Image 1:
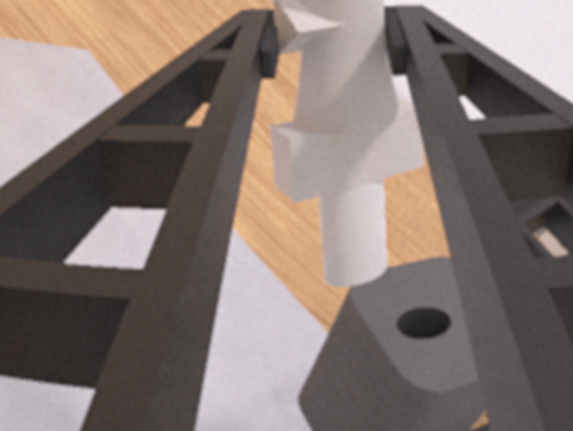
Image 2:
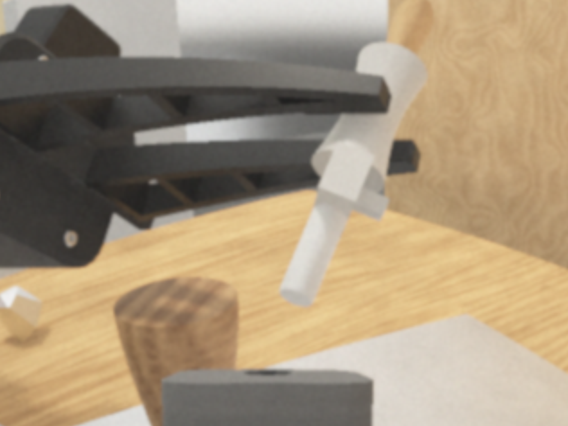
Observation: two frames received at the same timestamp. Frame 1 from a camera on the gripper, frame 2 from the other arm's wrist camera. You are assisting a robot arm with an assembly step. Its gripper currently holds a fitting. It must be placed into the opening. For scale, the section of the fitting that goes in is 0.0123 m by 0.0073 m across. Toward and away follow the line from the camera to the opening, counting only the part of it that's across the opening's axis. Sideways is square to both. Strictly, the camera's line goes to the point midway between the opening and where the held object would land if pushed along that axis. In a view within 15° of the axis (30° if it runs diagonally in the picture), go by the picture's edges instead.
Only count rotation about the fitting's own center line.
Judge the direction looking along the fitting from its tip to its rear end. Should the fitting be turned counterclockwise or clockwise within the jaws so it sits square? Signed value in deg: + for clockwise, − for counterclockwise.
-29

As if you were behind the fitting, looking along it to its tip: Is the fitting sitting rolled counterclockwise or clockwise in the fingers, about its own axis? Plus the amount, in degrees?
counterclockwise, 29 degrees

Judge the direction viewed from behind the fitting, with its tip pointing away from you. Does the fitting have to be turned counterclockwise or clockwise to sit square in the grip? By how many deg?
clockwise, 29 degrees

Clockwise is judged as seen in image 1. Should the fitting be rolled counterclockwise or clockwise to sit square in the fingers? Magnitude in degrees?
clockwise, 29 degrees
